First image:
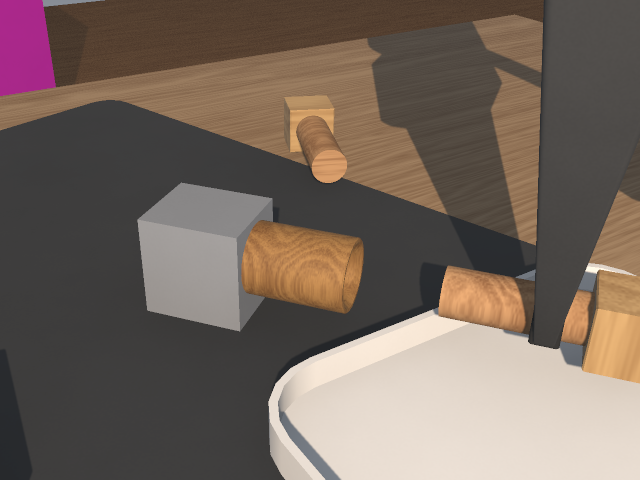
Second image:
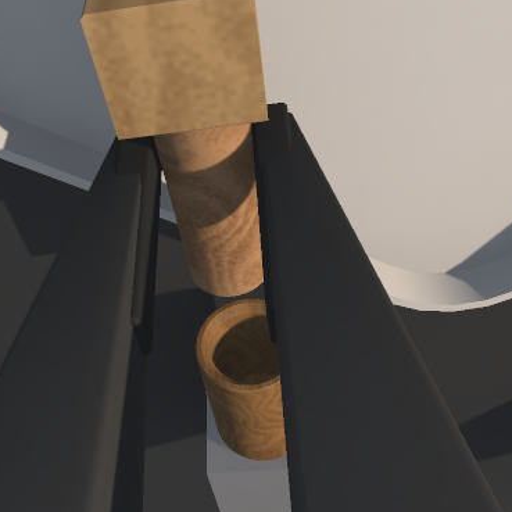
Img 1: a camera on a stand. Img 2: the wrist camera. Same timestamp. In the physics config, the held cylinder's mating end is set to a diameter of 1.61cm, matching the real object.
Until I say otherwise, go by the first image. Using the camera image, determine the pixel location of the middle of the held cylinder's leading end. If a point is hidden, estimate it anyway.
[443, 290]
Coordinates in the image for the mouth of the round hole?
[353, 275]
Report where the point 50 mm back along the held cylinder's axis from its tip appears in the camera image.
[613, 323]
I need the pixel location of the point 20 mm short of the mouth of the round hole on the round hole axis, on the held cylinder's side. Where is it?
[414, 287]
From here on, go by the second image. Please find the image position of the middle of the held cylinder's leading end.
[230, 263]
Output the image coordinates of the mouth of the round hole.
[248, 342]
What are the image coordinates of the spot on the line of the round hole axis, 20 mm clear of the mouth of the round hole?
[238, 288]
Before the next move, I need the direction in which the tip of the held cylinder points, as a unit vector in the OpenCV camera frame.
[0.17, 0.71, 0.69]
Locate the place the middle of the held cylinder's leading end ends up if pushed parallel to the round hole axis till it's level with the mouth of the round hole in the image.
[246, 344]
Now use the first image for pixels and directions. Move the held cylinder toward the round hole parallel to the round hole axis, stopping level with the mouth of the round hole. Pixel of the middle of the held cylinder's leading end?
[353, 273]
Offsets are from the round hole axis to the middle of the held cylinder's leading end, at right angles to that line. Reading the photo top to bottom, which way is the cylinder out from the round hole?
Toward the top
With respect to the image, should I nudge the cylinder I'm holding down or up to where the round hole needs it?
down
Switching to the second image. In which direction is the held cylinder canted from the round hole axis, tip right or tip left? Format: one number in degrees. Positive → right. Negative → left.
0
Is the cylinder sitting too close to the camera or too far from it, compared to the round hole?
Too close
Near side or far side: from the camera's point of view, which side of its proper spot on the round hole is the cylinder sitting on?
Near side
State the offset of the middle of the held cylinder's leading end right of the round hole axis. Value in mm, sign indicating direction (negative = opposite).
-1
